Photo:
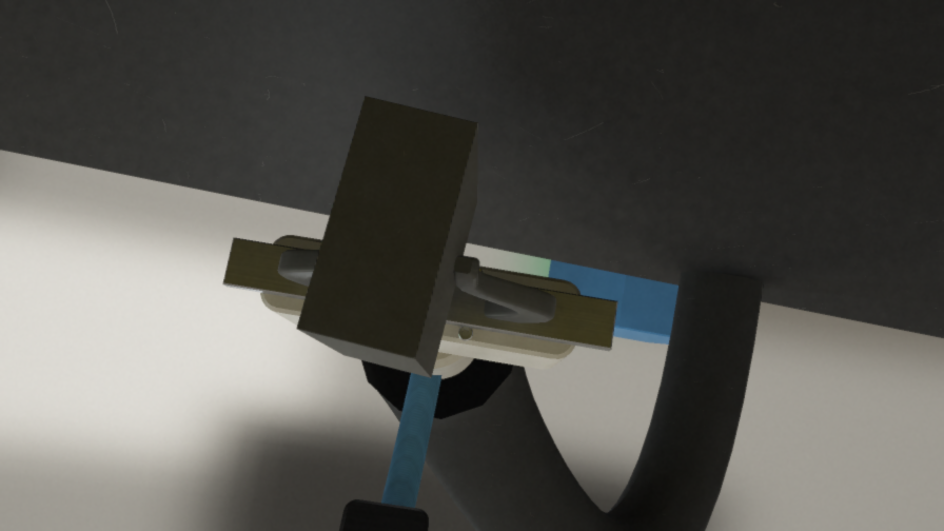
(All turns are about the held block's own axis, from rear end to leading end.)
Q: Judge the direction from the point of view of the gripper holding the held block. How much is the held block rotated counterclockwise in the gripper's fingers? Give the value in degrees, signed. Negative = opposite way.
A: 5
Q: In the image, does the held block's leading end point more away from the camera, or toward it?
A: Toward
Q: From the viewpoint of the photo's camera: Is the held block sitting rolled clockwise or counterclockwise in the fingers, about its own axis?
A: Clockwise
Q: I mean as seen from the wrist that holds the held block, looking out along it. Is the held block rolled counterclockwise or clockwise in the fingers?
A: Counterclockwise
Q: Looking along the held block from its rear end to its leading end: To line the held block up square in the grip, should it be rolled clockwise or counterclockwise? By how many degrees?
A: 5 degrees clockwise
